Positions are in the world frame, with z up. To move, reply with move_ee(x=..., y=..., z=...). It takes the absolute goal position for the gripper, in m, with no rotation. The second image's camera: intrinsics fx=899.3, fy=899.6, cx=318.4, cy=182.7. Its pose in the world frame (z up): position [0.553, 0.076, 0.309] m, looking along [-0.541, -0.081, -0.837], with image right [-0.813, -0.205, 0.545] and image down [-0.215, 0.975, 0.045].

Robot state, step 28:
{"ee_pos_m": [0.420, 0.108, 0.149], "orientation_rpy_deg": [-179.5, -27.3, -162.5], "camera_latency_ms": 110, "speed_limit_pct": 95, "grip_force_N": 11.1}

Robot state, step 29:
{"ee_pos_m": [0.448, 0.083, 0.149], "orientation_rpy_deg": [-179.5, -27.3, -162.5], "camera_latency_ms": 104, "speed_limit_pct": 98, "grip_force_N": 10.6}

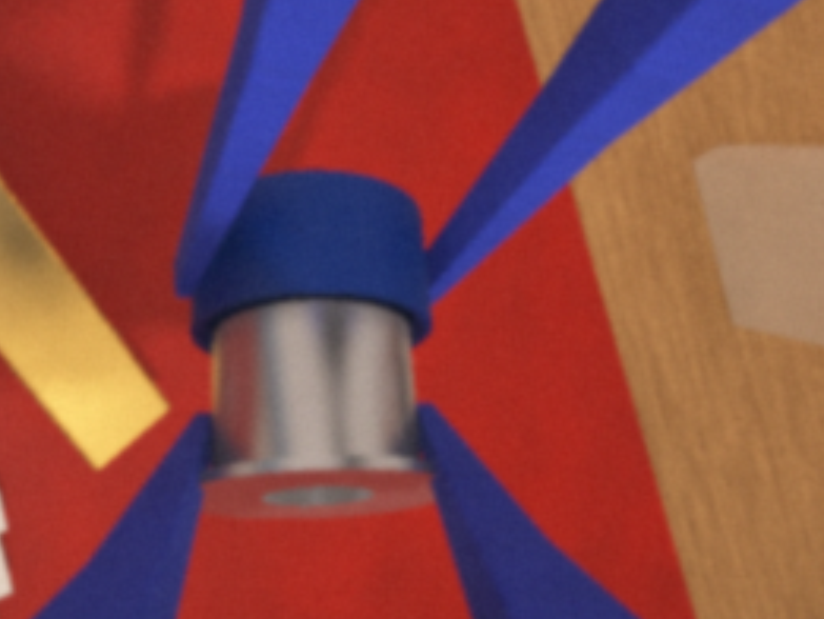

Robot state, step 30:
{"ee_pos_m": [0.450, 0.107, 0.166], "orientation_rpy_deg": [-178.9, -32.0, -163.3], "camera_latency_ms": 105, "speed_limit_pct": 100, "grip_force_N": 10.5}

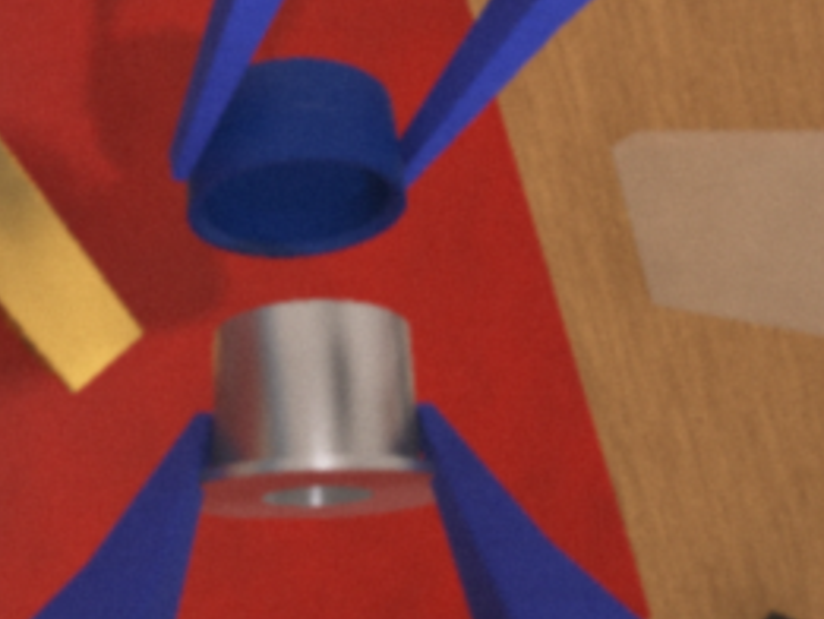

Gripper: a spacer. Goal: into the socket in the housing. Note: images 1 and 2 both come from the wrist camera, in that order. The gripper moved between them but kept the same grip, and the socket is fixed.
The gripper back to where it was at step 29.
move_ee(x=0.448, y=0.083, z=0.149)
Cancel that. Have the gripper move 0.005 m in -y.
move_ee(x=0.450, y=0.102, z=0.166)
